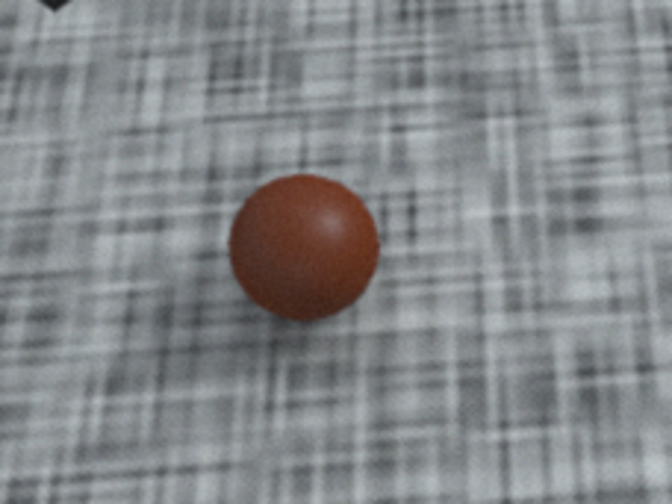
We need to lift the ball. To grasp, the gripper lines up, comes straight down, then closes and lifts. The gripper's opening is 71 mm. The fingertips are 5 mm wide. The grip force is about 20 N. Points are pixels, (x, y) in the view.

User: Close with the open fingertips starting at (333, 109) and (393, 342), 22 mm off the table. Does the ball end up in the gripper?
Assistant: No.
